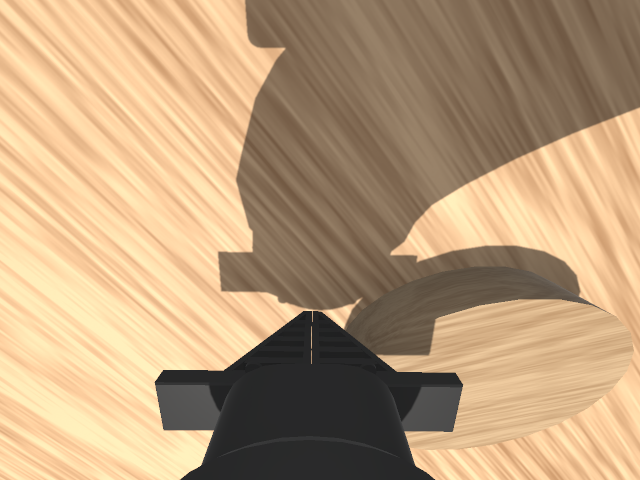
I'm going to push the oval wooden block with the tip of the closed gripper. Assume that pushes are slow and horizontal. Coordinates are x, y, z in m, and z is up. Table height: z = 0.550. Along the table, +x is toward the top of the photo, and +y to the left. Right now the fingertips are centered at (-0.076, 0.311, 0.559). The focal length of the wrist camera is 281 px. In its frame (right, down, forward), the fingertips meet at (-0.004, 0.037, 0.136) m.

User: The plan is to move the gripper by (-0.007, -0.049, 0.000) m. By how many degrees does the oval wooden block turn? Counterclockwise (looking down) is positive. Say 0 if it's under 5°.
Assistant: 0

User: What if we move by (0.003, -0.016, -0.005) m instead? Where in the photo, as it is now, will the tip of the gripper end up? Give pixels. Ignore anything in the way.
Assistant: (345, 305)

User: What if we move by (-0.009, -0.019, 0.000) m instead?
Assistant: (351, 331)

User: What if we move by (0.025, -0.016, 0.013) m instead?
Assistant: (350, 282)

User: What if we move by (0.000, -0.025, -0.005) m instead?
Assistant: (361, 310)

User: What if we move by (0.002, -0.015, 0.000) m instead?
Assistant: (343, 313)
